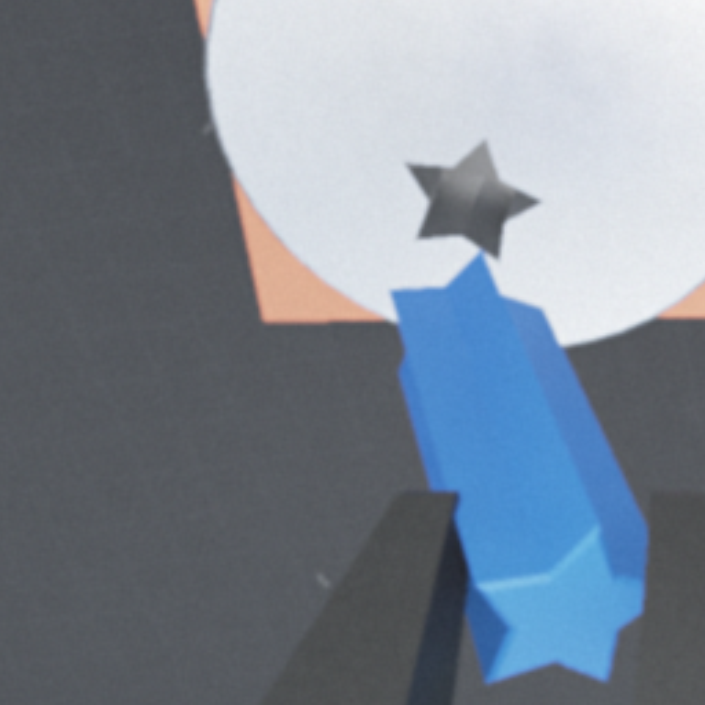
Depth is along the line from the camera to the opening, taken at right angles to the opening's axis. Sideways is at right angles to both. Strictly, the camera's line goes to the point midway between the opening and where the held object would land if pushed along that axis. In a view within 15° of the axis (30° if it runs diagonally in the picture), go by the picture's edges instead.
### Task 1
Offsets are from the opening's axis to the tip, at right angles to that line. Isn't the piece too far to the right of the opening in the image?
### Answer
Yes

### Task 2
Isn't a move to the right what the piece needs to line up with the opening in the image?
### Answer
No

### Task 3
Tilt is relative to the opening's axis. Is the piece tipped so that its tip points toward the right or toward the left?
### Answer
Its tip points toward the left.
